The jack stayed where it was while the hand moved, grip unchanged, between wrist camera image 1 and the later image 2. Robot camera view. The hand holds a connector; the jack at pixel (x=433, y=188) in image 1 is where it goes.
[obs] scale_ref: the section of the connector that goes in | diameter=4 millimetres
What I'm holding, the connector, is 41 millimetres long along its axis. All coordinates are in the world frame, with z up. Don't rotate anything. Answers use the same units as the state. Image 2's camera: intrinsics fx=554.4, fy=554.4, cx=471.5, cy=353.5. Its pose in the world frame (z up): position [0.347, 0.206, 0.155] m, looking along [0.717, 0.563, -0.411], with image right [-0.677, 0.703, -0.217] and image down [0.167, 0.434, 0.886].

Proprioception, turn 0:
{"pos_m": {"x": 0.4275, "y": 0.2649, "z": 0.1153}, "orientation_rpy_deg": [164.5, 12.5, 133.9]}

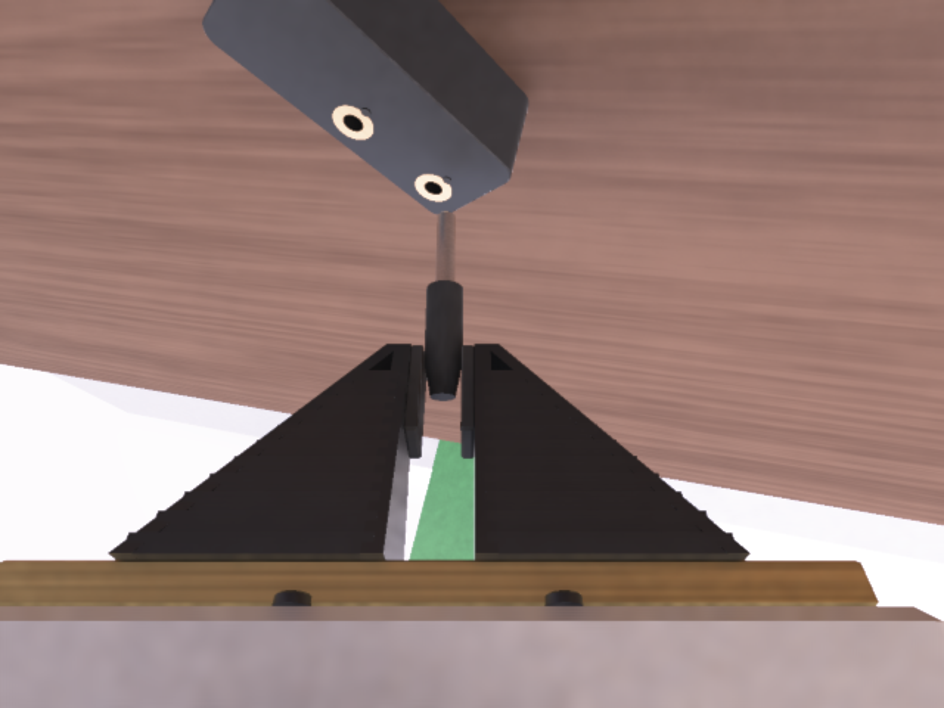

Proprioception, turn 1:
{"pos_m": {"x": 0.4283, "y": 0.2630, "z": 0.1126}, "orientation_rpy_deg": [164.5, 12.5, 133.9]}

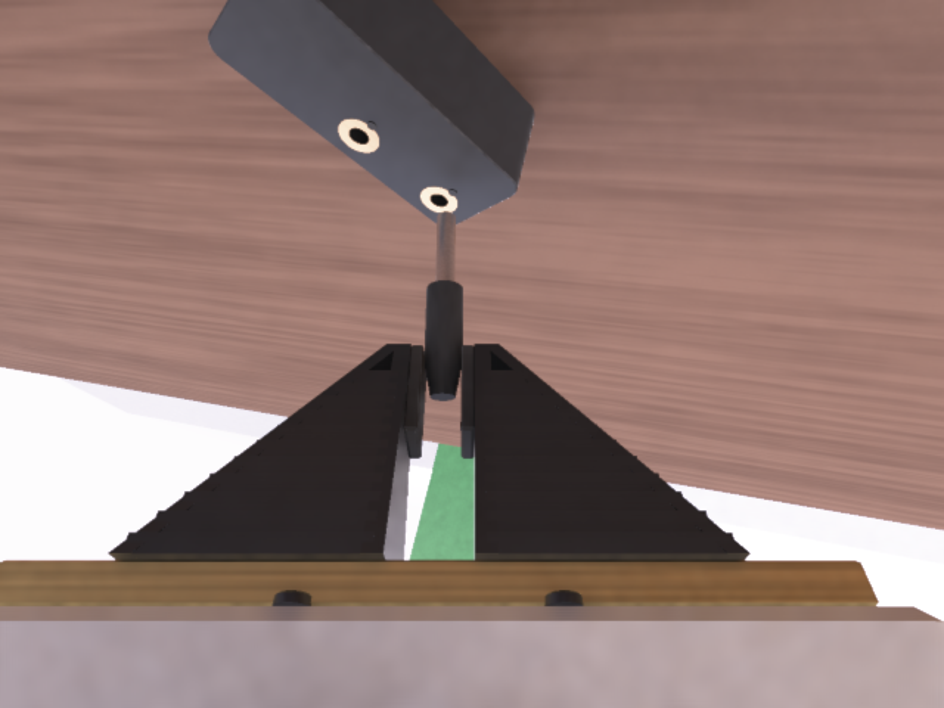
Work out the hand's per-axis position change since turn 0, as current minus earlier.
{"x": 0.0008, "y": -0.0019, "z": -0.0027}
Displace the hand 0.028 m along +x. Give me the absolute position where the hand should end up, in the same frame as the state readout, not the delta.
{"x": 0.4563, "y": 0.2630, "z": 0.1126}
